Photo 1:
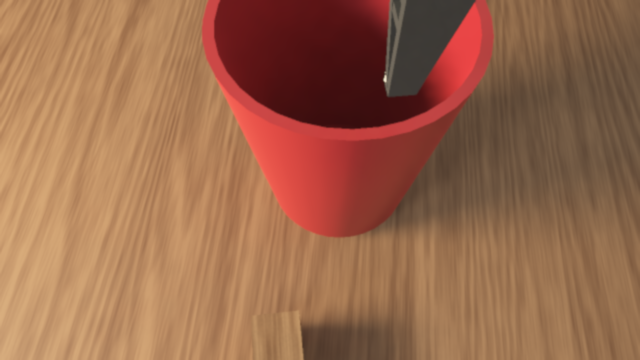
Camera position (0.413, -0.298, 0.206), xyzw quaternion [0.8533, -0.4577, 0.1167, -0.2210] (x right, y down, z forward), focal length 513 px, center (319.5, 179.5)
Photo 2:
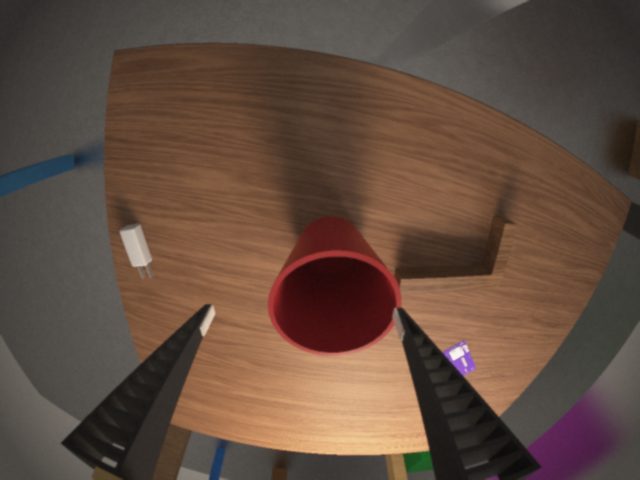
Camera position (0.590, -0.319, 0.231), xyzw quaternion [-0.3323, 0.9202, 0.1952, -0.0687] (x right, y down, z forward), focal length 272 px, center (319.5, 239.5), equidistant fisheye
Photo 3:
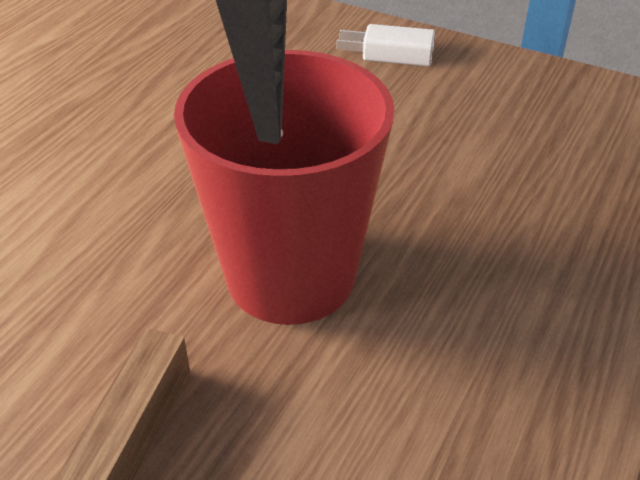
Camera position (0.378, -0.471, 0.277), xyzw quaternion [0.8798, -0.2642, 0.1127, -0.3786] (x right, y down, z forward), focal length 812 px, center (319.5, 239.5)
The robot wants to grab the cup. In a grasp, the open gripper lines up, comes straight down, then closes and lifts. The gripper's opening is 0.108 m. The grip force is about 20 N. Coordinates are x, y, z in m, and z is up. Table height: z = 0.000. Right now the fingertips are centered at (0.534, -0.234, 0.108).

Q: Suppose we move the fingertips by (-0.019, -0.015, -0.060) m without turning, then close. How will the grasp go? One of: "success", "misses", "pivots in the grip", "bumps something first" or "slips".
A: success
